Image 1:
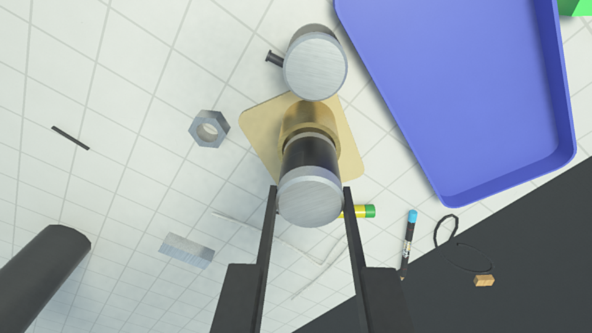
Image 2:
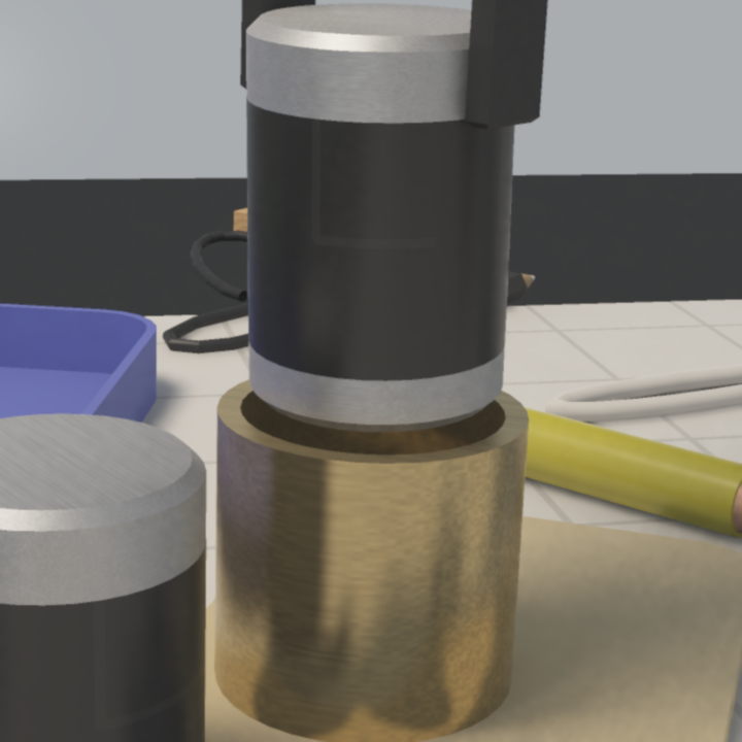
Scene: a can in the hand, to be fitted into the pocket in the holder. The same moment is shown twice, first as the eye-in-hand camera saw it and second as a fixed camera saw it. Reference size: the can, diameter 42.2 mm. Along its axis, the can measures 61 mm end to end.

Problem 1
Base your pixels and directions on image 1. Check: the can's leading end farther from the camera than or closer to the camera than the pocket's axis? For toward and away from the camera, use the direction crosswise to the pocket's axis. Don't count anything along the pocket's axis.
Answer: Farther
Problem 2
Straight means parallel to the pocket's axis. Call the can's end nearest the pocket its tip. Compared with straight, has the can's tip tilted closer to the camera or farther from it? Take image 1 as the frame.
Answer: Farther from the camera.
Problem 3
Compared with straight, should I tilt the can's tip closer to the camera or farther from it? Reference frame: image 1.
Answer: Closer to the camera.
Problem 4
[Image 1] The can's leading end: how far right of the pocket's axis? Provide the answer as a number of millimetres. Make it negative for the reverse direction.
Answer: +0.6
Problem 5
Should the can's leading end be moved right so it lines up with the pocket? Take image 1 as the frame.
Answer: No
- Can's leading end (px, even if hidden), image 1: [309, 154]
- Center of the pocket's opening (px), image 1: [308, 151]
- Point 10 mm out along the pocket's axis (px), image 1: [308, 158]
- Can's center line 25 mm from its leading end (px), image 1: [309, 172]
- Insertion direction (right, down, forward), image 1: [0.04, -0.58, 0.82]
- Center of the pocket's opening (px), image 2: [373, 409]
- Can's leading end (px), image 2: [375, 390]
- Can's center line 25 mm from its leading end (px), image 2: [378, 245]
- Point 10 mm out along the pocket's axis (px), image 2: [375, 351]
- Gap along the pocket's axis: 2.8 mm
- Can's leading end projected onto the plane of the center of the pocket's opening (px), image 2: [375, 406]
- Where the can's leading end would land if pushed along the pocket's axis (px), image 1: [309, 152]
